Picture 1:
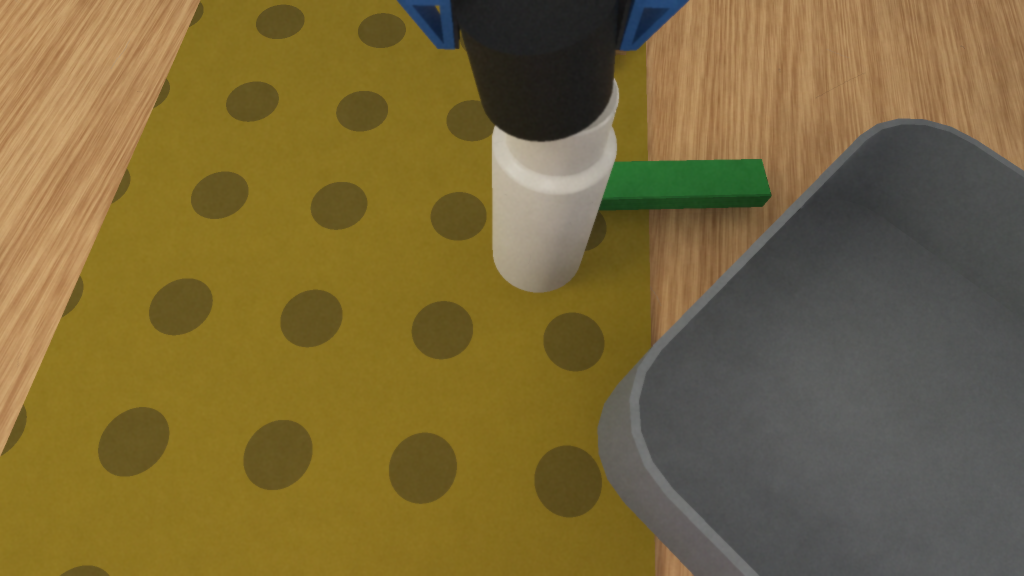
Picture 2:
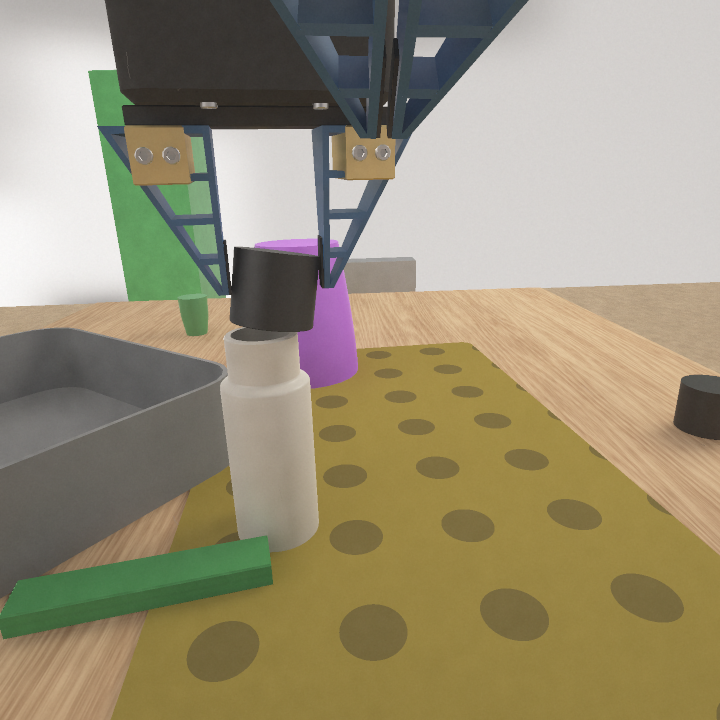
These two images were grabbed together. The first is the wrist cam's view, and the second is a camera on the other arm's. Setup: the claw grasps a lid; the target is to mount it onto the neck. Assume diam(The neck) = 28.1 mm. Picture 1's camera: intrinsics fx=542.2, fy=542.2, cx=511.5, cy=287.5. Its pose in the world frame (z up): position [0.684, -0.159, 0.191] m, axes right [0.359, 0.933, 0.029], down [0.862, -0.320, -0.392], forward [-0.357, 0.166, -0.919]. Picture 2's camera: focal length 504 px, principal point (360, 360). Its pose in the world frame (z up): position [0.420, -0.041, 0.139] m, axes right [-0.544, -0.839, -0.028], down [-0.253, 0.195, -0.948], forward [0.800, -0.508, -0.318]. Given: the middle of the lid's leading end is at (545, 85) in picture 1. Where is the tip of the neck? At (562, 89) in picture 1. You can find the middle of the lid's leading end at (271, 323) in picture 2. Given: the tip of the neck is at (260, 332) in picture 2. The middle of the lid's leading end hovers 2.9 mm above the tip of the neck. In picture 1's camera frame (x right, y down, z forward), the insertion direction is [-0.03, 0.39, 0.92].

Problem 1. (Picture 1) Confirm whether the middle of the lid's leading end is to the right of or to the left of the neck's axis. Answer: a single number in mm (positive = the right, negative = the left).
-4.2

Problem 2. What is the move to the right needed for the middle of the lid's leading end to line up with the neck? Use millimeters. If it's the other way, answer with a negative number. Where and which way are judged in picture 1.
+4.2

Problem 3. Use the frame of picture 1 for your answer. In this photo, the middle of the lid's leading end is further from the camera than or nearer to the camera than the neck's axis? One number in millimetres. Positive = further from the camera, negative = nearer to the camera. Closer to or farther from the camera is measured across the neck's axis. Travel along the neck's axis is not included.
-2.2

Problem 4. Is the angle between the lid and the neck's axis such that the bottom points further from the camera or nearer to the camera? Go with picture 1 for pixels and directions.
further

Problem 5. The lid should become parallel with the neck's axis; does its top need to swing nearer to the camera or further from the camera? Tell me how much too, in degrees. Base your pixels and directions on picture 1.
further, 5 degrees

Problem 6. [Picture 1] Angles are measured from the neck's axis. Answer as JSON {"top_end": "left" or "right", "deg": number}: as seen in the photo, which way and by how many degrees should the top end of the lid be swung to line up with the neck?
{"top_end": "right", "deg": 9}
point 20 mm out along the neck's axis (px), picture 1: (573, 21)
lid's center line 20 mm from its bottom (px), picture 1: (538, 19)
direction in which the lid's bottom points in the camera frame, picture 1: [0.13, 0.33, 0.93]
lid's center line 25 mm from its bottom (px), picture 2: (277, 258)
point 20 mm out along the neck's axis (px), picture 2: (256, 281)
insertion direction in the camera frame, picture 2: [0.03, 0.95, 0.32]
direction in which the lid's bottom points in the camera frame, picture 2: [-0.12, 0.97, 0.22]
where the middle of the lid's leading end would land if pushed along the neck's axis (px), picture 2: (272, 330)
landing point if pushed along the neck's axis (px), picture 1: (544, 94)

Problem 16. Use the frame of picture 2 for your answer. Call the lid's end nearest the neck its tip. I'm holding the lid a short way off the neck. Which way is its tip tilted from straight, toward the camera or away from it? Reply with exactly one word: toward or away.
toward

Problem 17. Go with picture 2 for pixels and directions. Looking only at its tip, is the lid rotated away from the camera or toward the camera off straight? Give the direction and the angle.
Toward the camera, 4°

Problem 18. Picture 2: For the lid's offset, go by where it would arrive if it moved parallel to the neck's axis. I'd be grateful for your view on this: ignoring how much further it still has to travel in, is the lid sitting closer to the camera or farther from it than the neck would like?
farther

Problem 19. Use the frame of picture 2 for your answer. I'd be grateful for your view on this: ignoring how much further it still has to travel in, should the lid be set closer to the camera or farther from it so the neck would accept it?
closer
